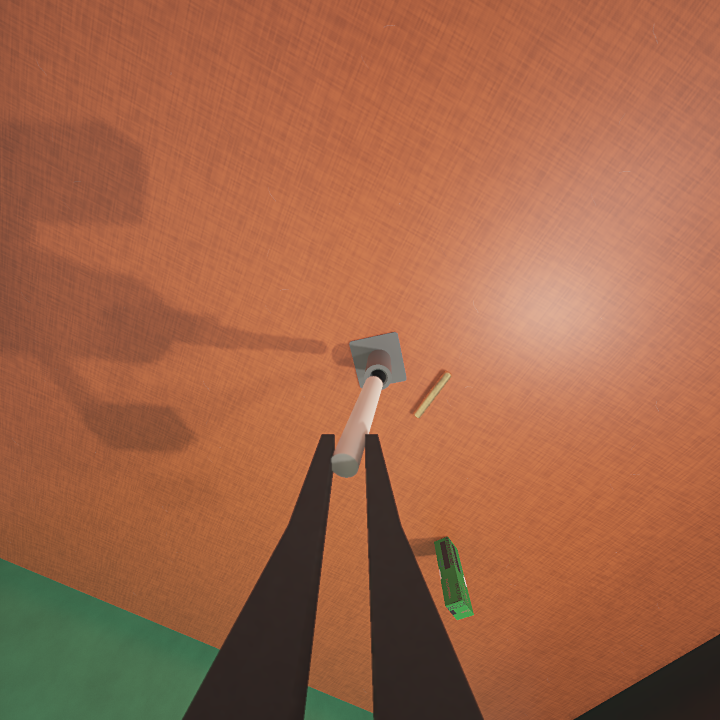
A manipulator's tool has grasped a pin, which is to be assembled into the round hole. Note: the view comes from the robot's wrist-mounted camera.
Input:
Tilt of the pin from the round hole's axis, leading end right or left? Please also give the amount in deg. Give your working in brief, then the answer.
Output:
Leading end at (373, 384)
50 mm back along its center line: (357, 428)
If it were straight, that would be at (369, 427)
The difference has a component of 11.3 px left
At about 2.19 px/mm, that's 11.3 / 2.19 = 5.2 mm
Its tail end leans asin(5.2 / 50) = 6° that way, so its leading end points right
Answer: right, 6 degrees
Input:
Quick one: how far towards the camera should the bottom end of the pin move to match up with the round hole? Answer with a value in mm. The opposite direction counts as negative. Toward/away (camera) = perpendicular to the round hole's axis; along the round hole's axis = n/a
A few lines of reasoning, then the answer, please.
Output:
Leading end at (373, 384), round hole at (377, 377)
Gap along the axis ≈ 20.7 mm
Pushed straight in, it lands at (374, 372)
Its miss has a component of 4.6 px towards the camera
Scale that way ≈ 1.35 px/mm
Offset = 4.6 / 1.35 = 3.4 mm
Answer: -3.4
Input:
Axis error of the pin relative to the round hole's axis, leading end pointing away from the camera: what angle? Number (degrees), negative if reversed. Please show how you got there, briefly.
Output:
Leading end at (373, 384)
50 mm back along its center line: (357, 428)
If it were straight, that would be at (369, 427)
The difference has a component of 2.4 px away from the camera
At about 1.91 px/mm, that's 2.4 / 1.91 = 1.3 mm
Its tail end leans asin(1.3 / 50) = 1° that way, so its leading end points towards the camera
Answer: -1
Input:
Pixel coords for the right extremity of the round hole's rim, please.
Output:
(386, 378)
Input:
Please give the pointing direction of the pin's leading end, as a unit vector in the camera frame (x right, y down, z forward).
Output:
[0.19, -0.34, 0.92]
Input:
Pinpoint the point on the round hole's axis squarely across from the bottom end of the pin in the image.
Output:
(377, 389)
